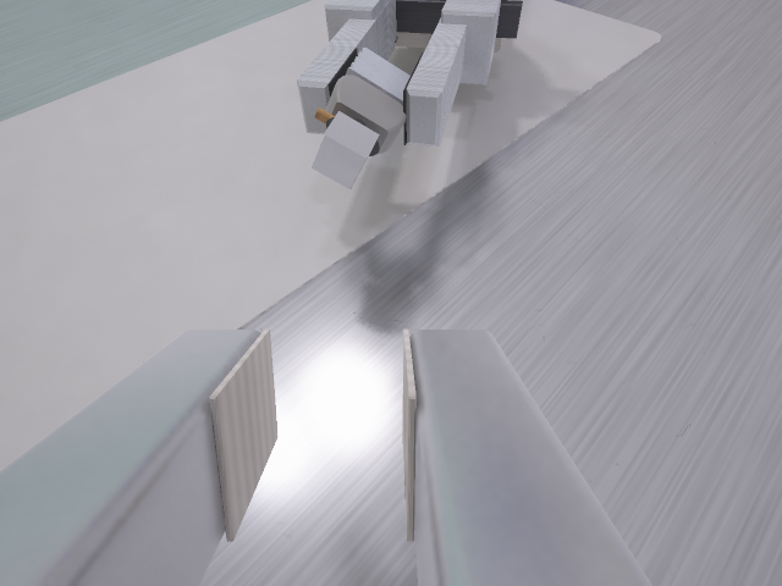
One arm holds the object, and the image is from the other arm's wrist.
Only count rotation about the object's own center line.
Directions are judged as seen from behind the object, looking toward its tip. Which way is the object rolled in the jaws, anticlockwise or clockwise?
anticlockwise
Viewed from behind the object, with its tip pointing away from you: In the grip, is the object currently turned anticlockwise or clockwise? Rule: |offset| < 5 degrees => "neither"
anticlockwise
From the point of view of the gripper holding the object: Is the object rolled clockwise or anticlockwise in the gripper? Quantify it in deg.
28 degrees anticlockwise
